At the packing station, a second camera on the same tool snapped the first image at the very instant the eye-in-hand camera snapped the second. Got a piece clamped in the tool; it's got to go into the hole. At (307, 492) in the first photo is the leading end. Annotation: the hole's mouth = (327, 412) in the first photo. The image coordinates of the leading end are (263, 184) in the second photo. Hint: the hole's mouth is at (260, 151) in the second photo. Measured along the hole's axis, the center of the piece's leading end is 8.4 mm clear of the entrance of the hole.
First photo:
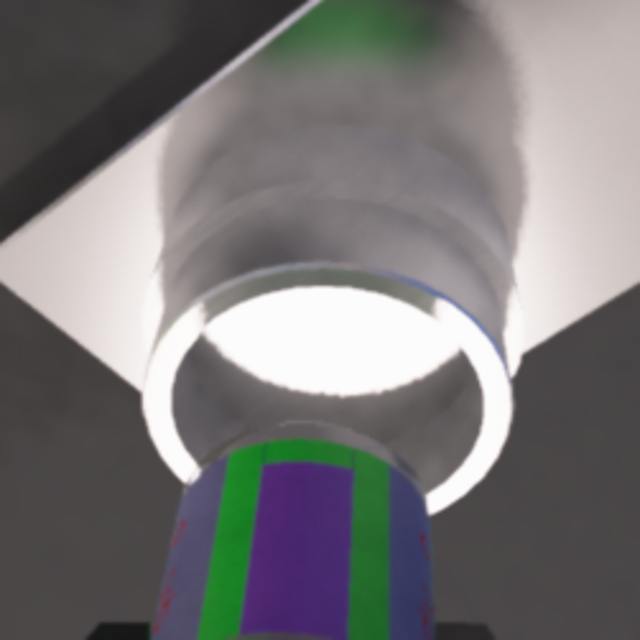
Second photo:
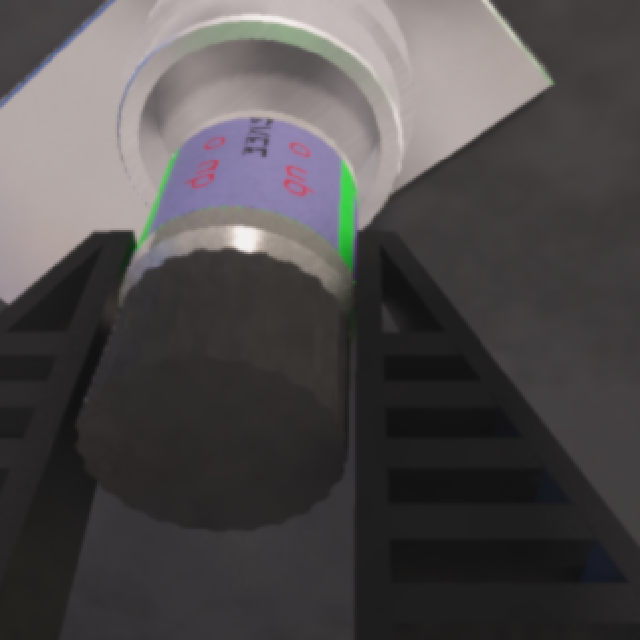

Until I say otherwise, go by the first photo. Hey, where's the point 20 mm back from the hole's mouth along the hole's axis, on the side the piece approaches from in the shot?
(313, 614)

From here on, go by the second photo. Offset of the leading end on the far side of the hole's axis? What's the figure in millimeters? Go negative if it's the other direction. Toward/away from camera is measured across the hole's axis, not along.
-1.0

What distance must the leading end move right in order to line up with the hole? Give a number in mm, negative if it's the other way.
-1.1

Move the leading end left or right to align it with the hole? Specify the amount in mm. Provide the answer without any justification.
1.1 mm left

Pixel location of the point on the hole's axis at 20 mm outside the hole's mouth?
(239, 252)

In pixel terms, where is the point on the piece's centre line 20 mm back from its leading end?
(241, 303)

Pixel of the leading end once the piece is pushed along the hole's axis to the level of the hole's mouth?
(271, 146)

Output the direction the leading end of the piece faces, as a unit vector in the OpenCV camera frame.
[0.00, -0.53, 0.85]

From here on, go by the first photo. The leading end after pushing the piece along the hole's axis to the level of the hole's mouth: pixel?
(314, 417)

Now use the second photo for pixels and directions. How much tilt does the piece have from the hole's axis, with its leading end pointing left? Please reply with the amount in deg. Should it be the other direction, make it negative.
0

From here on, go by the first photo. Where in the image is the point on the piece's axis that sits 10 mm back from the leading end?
(298, 600)
